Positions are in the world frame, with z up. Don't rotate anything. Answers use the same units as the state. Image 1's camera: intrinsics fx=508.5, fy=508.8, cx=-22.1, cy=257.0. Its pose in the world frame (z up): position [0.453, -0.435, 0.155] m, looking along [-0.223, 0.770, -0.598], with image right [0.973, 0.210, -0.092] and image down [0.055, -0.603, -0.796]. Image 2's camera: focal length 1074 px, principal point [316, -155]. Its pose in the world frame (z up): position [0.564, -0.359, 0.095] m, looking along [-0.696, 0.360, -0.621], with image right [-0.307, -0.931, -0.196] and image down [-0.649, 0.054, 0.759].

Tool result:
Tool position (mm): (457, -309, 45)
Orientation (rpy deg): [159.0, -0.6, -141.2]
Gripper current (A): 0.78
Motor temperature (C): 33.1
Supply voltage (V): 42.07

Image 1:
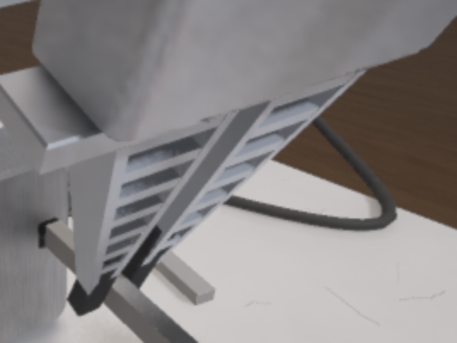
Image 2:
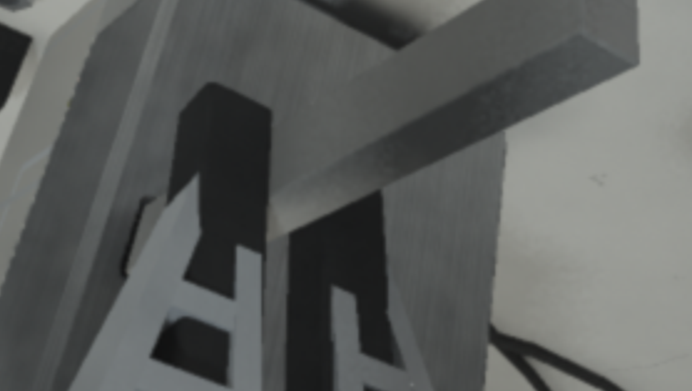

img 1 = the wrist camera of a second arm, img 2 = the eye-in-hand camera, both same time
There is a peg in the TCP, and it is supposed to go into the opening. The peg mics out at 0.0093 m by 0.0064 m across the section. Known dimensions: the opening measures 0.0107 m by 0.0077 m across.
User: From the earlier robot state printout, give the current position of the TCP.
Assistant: (457, -309, 45)
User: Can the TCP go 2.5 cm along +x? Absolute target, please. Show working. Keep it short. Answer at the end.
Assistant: Now at (457, -309, 45)
Move by (25, 0, 0)
x: 457 + 25 = 482
y: -309 + 0 = -309
z: 45 + 0 = 45
Answer: (482, -309, 45)
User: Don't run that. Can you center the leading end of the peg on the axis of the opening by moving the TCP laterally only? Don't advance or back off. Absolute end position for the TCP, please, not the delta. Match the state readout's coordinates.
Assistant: (456, -309, 44)
